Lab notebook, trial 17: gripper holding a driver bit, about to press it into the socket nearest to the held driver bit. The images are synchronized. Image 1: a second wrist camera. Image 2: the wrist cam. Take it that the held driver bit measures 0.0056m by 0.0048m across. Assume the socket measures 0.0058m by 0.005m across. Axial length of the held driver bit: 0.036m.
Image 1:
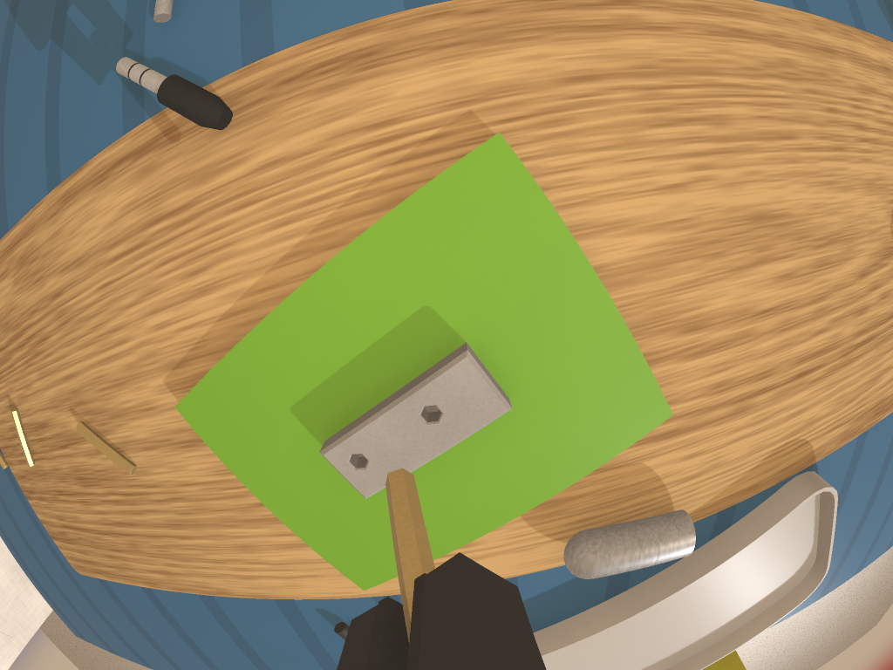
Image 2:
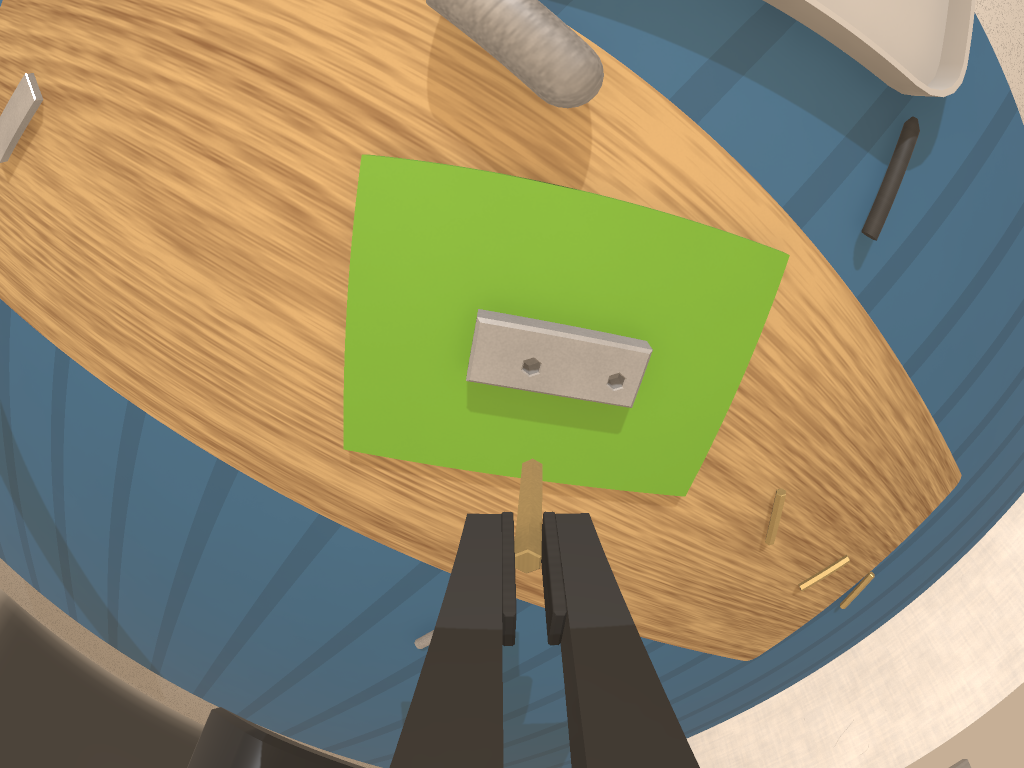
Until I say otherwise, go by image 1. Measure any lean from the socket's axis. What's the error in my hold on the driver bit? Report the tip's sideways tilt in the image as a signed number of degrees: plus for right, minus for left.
-12°

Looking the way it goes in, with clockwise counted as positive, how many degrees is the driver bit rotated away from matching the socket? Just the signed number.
-10

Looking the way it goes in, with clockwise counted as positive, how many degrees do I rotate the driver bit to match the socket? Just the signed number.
+10

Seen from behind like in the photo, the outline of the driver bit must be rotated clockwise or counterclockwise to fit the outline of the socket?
clockwise

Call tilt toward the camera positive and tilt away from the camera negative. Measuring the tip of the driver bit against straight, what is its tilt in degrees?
+3°

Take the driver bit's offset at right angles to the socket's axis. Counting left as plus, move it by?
-5 mm

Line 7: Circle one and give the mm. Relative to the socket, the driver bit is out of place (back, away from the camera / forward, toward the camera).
Forward, toward the camera, 6 mm

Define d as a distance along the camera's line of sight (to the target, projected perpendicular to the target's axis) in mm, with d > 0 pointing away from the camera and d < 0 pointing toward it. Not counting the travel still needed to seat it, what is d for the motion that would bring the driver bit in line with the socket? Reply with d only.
6

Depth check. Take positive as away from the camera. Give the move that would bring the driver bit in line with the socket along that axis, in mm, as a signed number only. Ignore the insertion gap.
+6
